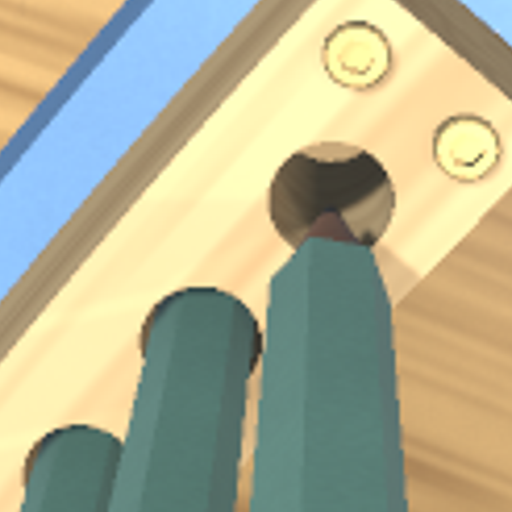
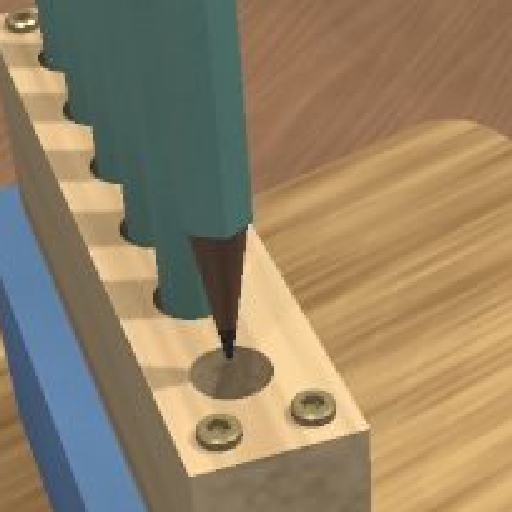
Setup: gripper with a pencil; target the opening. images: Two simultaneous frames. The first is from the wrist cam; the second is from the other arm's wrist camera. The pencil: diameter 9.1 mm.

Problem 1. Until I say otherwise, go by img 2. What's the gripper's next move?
It's lined up and straight, so guide it straight in.
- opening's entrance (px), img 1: (331, 201)
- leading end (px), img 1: (330, 210)
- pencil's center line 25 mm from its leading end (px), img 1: (330, 307)
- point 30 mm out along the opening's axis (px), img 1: (331, 318)
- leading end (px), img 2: (229, 357)
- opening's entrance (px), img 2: (231, 372)
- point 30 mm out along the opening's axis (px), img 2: (211, 171)
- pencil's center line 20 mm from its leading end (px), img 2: (216, 225)
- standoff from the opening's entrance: 2.4 mm
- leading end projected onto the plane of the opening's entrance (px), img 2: (231, 371)
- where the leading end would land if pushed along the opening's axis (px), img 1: (330, 202)
